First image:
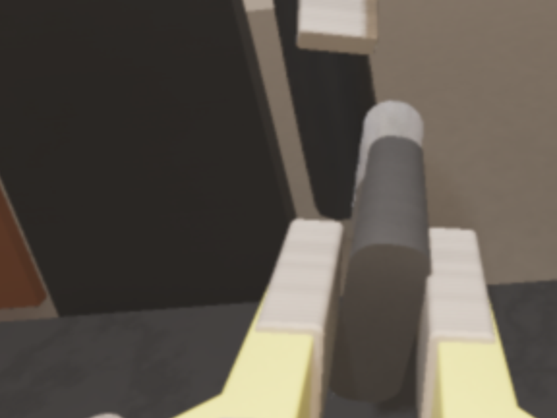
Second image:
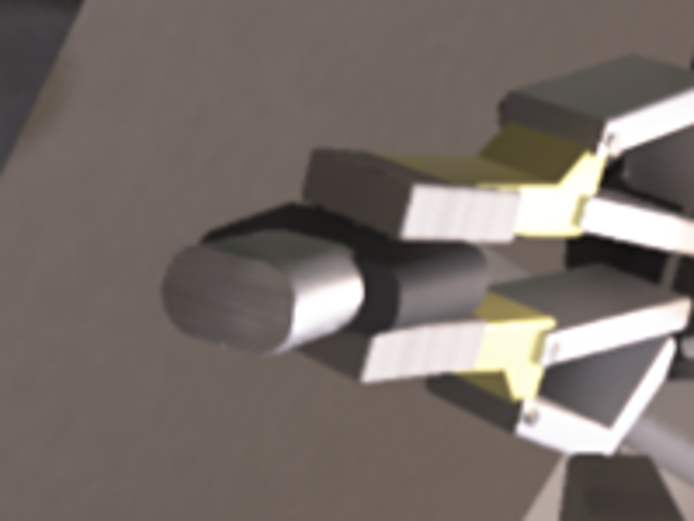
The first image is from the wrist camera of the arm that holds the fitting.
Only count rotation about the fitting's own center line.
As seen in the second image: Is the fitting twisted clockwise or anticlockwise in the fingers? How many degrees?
6° anticlockwise
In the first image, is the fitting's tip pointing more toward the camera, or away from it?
Away
